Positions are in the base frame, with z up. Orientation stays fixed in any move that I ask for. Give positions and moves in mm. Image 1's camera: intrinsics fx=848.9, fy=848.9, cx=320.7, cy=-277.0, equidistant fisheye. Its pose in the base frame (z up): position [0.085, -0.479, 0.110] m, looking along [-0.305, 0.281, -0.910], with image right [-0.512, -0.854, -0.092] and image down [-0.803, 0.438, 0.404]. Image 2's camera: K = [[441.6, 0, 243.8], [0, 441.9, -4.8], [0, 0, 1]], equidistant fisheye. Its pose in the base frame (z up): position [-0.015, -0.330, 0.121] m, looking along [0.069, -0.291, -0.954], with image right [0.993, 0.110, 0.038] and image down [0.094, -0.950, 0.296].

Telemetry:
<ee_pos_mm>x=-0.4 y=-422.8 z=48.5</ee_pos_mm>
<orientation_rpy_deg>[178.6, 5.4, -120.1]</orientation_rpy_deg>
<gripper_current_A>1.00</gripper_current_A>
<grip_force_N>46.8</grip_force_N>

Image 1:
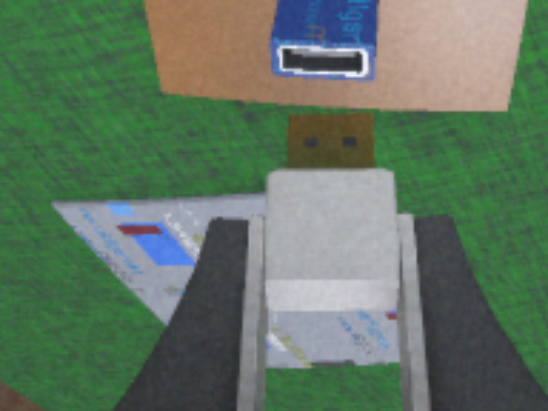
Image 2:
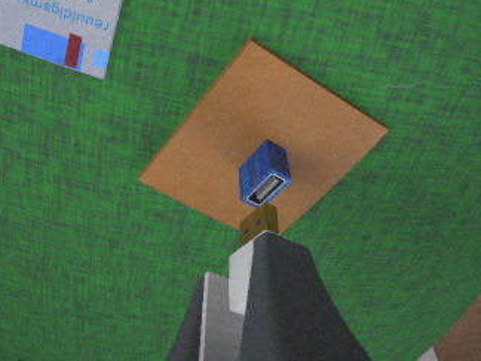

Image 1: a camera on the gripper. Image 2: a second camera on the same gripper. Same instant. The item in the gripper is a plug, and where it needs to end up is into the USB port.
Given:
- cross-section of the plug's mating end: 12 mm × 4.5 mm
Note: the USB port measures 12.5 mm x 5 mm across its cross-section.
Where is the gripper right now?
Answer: x=-0.4 y=-422.8 z=48.5
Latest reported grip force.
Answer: 46.8 N
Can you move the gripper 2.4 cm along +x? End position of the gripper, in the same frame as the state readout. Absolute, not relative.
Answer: x=23.6 y=-422.8 z=48.5
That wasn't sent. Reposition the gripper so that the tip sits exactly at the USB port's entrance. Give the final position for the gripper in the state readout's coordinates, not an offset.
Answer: x=2.5 y=-422.2 z=38.0
